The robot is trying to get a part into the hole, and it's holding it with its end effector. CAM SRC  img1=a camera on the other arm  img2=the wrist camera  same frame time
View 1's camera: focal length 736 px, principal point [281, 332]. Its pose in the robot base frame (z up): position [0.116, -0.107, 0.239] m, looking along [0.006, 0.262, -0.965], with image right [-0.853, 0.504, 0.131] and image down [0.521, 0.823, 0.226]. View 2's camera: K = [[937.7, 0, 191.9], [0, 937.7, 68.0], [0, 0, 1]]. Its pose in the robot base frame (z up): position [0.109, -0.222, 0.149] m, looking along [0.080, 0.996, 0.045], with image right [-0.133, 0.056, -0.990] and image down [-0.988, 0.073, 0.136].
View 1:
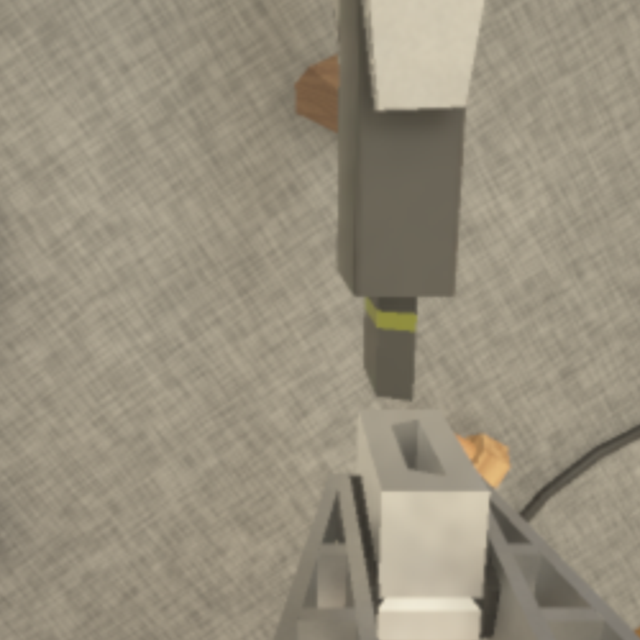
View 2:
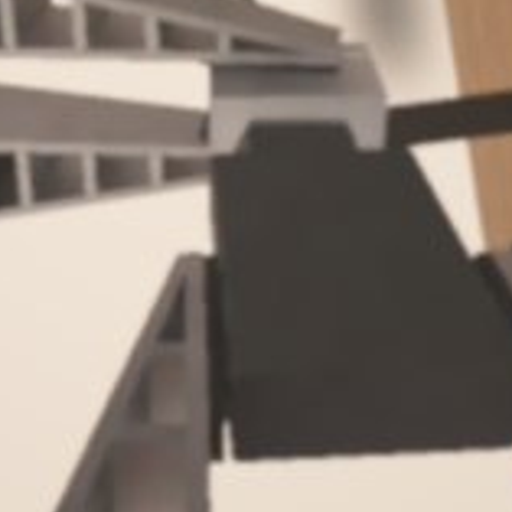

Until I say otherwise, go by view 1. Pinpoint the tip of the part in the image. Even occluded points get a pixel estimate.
[384, 381]
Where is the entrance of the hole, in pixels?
[414, 445]
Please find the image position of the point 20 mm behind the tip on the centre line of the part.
[389, 240]
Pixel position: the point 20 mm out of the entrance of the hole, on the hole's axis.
[421, 313]
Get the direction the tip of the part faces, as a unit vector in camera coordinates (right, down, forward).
[0.00, 0.98, 0.19]
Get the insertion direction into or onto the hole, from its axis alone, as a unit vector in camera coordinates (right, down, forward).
[0.00, 0.97, 0.24]
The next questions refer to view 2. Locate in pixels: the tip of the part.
[295, 136]
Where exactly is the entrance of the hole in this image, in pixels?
[297, 131]
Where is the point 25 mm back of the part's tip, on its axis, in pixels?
[322, 226]
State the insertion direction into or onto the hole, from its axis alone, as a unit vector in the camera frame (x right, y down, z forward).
[-0.01, -0.44, 0.90]
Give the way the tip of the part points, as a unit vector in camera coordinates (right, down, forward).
[-0.06, -0.44, 0.90]
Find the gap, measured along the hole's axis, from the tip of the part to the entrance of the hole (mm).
11
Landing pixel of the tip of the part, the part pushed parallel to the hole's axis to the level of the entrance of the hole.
[288, 106]
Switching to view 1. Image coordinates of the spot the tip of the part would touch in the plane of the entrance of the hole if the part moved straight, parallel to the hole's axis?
[382, 449]
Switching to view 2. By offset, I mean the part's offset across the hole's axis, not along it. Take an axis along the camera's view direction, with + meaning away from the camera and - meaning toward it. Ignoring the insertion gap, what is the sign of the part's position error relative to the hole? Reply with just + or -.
-
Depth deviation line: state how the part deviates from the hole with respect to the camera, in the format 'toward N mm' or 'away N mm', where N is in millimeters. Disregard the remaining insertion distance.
toward 5 mm
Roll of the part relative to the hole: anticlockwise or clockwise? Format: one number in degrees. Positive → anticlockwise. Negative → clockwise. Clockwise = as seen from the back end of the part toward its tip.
0
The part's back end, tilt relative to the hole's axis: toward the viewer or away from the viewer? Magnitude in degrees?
1° away
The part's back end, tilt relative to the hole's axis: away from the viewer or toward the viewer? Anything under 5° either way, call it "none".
none
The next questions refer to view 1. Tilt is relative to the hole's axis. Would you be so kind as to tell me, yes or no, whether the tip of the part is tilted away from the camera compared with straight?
No
